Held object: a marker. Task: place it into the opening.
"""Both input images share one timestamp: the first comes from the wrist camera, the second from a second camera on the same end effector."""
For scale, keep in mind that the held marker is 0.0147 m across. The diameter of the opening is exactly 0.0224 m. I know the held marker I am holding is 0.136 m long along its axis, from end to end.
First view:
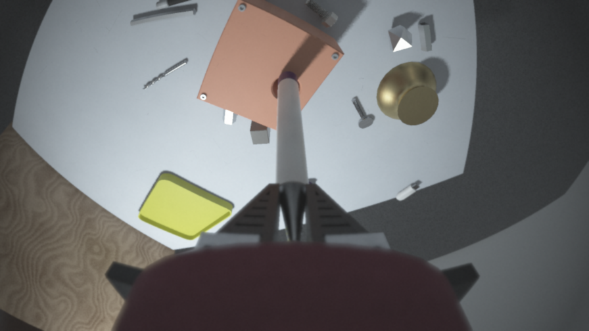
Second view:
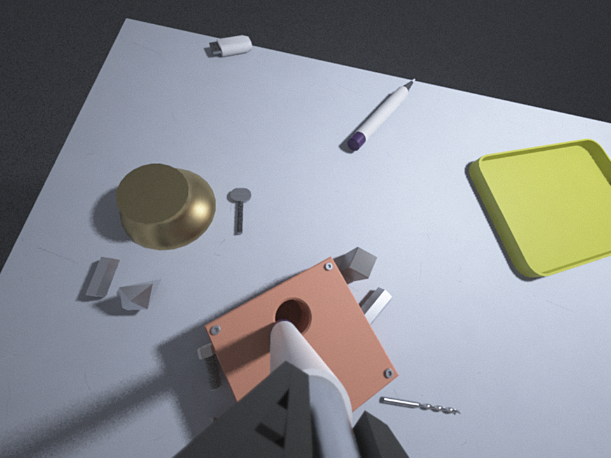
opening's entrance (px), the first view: (286, 88)
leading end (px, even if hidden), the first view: (287, 79)
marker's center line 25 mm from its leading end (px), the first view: (288, 95)
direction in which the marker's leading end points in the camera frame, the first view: [-0.04, -0.74, 0.67]
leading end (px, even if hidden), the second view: (282, 331)
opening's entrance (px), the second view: (292, 317)
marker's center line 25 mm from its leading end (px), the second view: (285, 338)
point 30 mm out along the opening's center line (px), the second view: (298, 322)
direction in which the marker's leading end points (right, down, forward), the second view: [-0.14, 0.29, 0.95]
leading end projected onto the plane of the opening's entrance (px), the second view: (282, 331)
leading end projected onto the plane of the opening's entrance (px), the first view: (287, 77)
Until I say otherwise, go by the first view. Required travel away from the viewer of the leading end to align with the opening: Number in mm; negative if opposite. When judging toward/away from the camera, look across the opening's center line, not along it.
9.9
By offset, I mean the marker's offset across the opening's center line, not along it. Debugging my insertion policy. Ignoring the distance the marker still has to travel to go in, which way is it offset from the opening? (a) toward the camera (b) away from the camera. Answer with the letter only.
a
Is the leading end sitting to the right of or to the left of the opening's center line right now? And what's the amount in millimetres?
1.3 mm right
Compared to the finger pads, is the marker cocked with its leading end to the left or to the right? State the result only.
left
